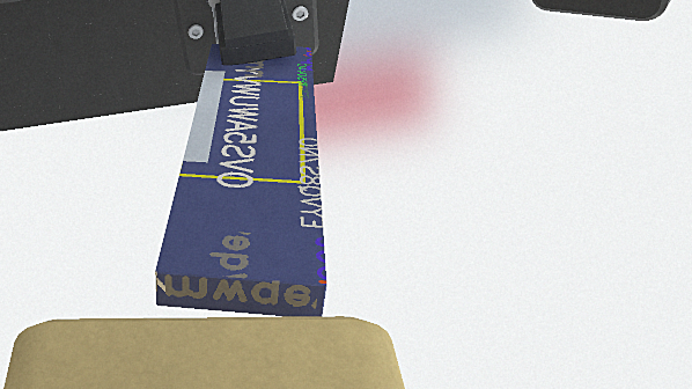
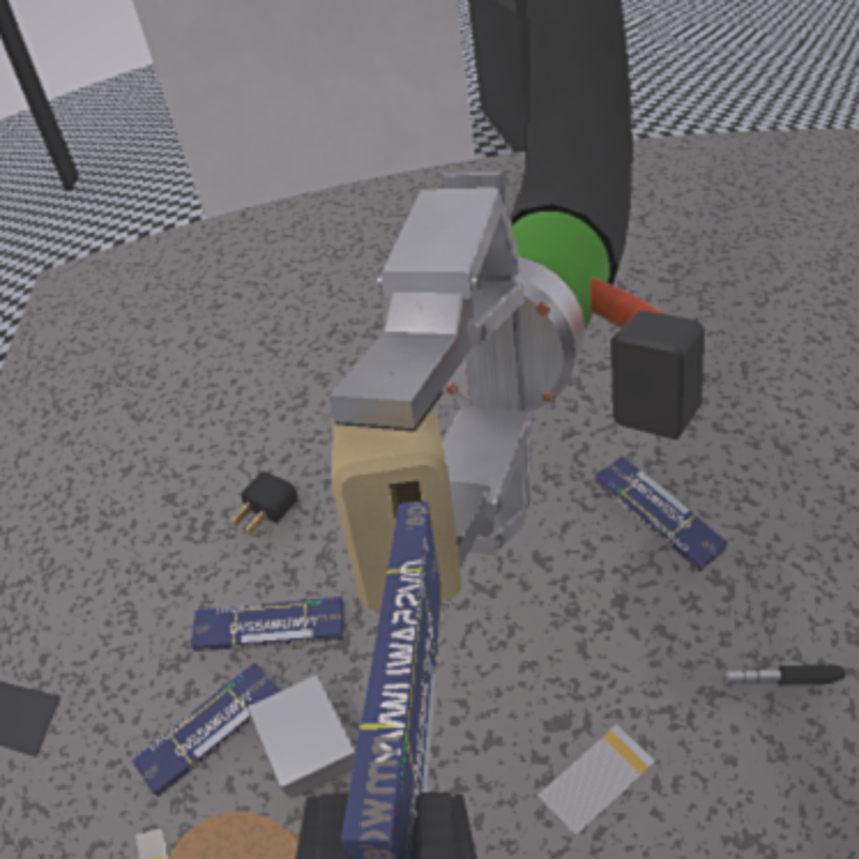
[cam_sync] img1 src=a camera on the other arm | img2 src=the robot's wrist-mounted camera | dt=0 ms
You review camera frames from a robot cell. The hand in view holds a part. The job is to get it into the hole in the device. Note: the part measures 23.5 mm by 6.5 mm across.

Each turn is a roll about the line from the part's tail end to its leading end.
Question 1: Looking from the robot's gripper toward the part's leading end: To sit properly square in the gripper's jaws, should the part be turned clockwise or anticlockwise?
clockwise
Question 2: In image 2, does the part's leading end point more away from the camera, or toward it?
away
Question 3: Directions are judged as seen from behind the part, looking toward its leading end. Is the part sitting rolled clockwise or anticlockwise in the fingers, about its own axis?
anticlockwise
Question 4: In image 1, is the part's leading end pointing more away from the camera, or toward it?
toward
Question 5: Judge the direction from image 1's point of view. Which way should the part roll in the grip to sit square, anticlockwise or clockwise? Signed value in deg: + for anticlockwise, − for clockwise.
9
